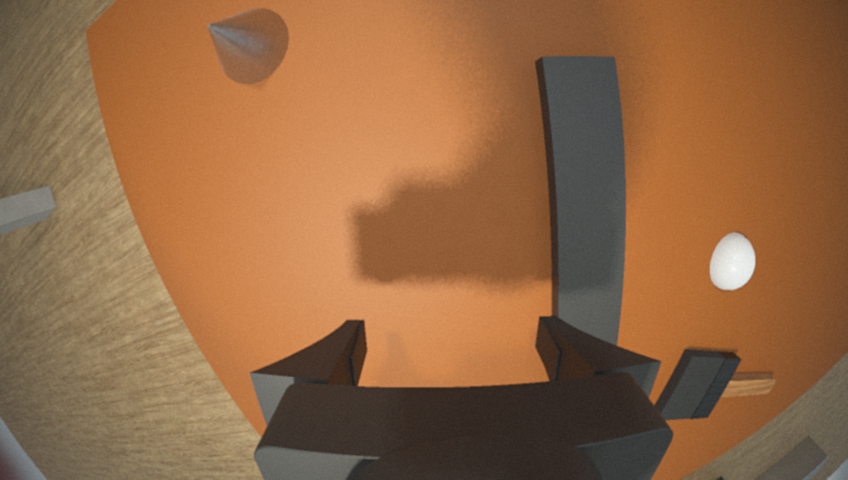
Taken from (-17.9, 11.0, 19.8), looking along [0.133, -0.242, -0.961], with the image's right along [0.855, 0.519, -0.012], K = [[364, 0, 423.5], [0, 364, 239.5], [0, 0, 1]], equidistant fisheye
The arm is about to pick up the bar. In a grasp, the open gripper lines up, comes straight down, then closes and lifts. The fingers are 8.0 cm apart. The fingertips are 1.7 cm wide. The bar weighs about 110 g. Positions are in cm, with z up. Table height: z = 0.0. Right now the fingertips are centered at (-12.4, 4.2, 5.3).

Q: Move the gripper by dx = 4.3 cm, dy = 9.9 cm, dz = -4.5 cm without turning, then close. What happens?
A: It's held firmly, and lifts cleanly.

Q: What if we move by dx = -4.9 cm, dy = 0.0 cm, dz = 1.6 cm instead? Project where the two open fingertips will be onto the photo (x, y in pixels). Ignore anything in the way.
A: (260, 297) and (452, 299)

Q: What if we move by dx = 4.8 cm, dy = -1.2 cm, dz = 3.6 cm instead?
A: (440, 446) and (612, 428)

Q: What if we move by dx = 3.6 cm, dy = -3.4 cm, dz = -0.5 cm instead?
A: (398, 404) and (543, 398)

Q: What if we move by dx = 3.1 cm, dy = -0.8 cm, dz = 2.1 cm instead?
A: (414, 404) and (586, 392)

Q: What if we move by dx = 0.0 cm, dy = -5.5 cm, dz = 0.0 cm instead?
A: (321, 405) and (471, 408)
